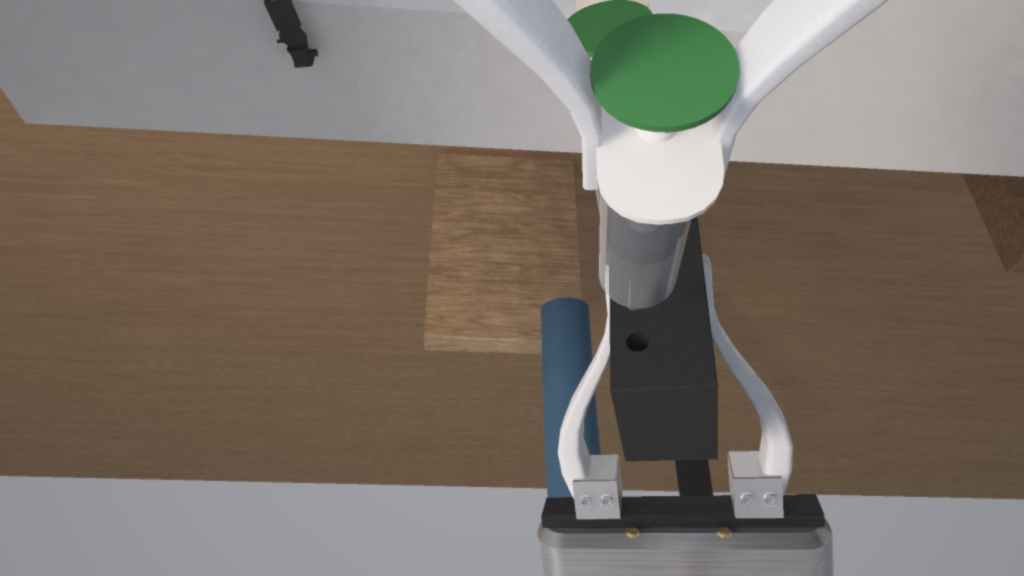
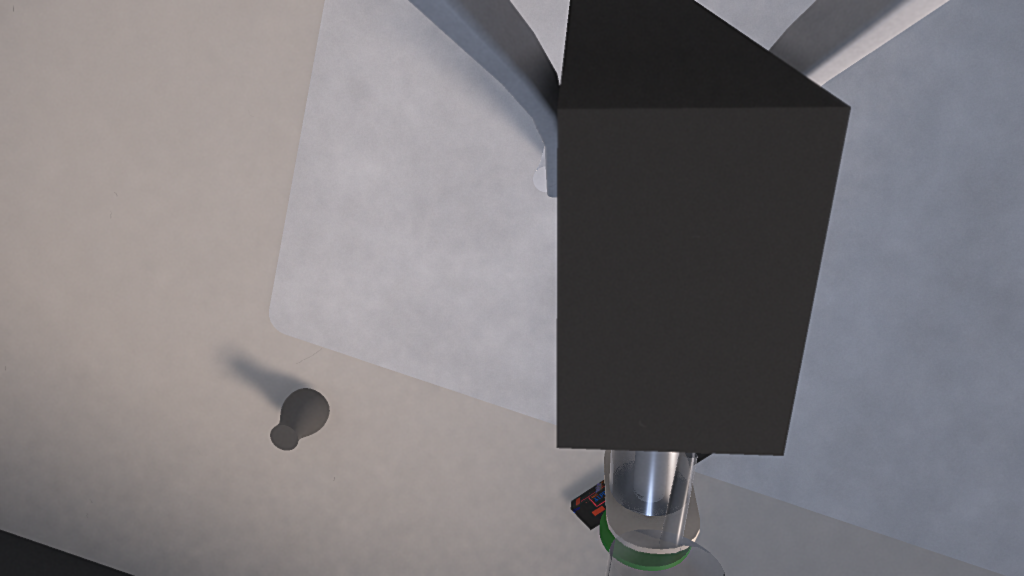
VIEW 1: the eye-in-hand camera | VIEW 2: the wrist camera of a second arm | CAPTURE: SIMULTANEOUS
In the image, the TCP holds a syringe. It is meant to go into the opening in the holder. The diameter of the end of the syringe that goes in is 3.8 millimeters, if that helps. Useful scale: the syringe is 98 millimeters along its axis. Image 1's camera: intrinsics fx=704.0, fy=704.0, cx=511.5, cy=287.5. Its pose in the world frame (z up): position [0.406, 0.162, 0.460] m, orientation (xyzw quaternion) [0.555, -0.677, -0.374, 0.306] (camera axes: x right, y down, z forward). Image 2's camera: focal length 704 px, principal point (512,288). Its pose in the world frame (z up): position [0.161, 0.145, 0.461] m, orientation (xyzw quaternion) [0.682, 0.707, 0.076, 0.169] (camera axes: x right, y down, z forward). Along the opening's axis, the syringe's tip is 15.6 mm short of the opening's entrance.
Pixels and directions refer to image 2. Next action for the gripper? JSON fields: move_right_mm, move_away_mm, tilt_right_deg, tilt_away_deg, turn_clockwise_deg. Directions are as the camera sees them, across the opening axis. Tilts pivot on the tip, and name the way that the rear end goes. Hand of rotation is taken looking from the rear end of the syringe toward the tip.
{"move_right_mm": 0.6, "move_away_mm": -1.9, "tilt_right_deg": 4, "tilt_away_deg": 15, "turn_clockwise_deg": 0}
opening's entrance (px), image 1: (637,342)
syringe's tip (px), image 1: (633,305)
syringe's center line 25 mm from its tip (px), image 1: (638,266)
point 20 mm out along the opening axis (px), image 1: (631,301)
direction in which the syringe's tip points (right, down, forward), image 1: [0.10, 0.43, 0.90]
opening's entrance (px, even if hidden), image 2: (700,384)
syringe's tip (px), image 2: (688,453)
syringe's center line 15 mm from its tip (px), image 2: (672,531)
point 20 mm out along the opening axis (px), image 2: (688,482)
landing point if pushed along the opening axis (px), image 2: (697,377)
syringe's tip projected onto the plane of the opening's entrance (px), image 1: (637,336)

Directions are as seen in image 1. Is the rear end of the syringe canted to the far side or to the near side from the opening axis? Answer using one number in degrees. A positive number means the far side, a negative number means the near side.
-14.7
